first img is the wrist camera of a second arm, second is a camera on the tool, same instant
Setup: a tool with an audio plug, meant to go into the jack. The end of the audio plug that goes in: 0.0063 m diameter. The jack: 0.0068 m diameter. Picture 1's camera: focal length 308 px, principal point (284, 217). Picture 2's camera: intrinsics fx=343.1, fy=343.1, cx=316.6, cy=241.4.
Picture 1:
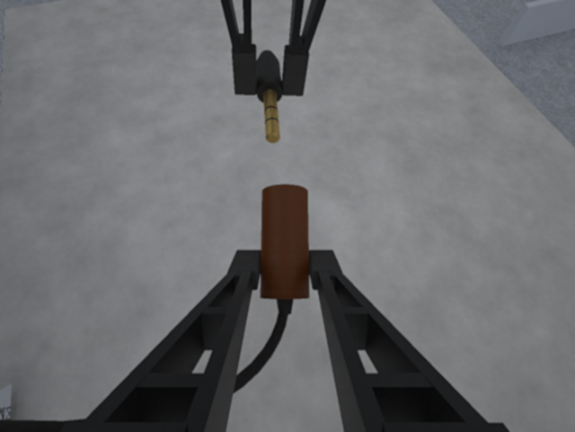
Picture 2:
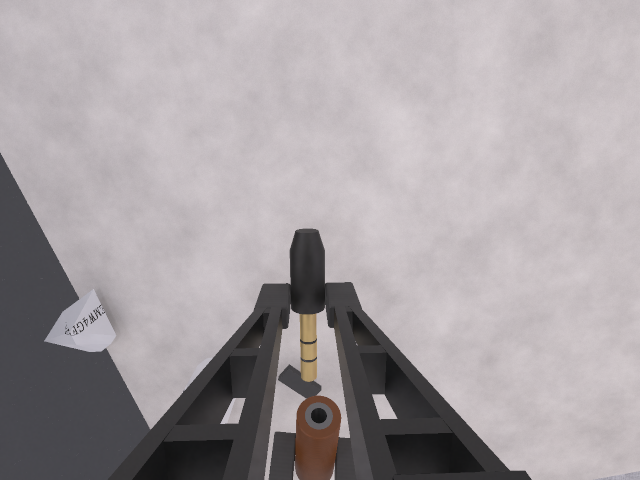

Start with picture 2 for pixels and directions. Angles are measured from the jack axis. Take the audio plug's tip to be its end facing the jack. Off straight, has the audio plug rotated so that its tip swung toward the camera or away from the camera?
Toward the camera
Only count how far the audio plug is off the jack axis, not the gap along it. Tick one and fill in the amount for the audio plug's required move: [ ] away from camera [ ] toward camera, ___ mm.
Toward camera, 0.8 mm
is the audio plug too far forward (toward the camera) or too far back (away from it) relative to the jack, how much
too far back, 0.8 mm
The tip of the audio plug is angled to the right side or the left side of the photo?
It is angled to the right side.
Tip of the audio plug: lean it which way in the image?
Left
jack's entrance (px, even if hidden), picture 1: (284, 190)
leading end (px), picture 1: (273, 139)
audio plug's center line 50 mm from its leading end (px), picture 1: (267, 67)
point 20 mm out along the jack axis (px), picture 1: (284, 145)
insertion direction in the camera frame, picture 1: [0.00, 0.98, -0.20]
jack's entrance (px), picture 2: (318, 415)
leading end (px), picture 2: (308, 378)
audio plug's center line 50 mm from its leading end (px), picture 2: (307, 255)
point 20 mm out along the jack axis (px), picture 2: (321, 386)
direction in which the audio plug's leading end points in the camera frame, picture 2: [0.01, 0.97, 0.23]
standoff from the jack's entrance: 23.3 mm
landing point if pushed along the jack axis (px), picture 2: (307, 412)
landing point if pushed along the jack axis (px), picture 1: (272, 191)
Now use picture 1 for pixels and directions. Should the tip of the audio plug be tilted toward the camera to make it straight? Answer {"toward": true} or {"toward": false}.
{"toward": false}
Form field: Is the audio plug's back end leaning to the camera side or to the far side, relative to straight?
The back end leans 18.9° to the far side.
